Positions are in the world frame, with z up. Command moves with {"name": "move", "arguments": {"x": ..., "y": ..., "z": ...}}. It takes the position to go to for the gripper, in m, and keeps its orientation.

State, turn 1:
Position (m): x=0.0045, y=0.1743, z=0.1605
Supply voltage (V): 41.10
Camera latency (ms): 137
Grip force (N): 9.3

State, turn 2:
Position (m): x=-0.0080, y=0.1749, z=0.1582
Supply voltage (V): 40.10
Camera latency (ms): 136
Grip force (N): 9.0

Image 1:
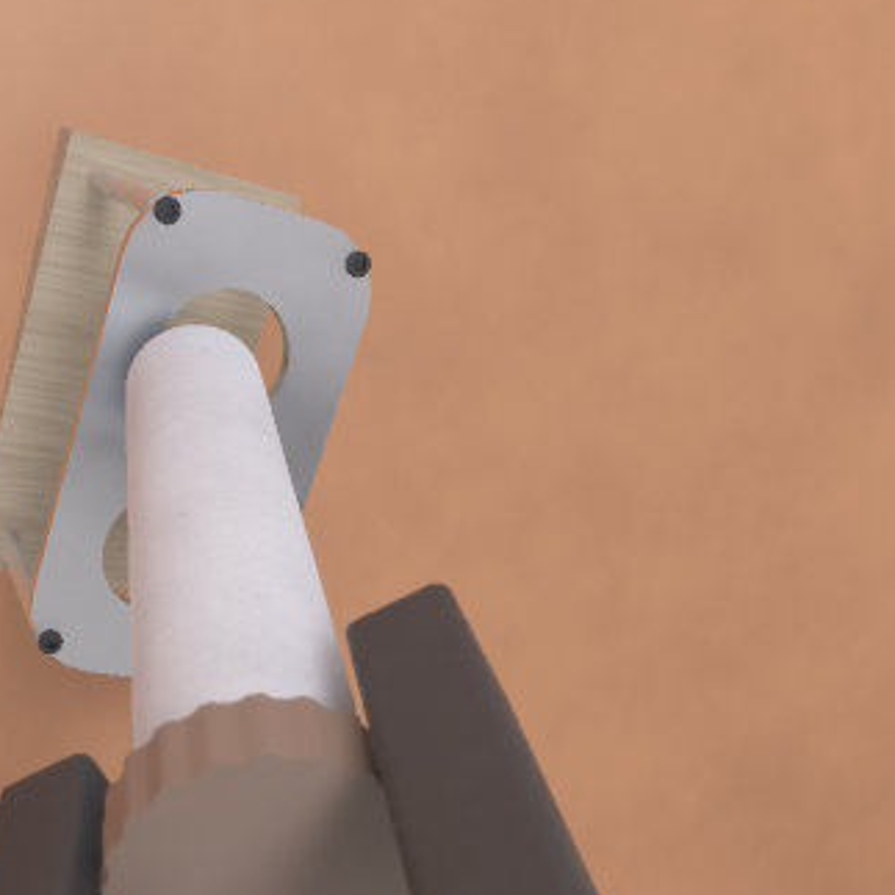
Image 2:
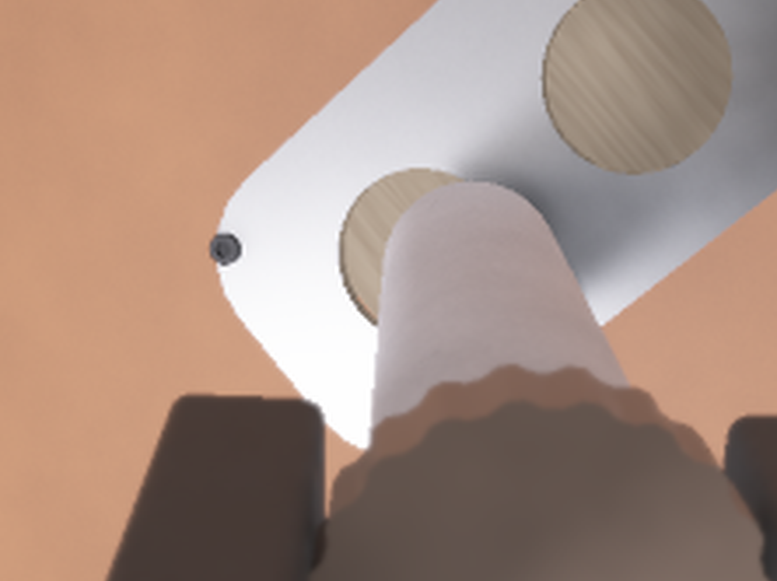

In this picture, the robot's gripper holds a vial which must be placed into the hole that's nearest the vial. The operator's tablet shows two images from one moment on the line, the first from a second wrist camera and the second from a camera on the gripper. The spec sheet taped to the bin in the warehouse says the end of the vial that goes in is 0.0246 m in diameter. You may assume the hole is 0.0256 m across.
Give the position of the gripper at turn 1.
x=0.0045, y=0.1743, z=0.1605
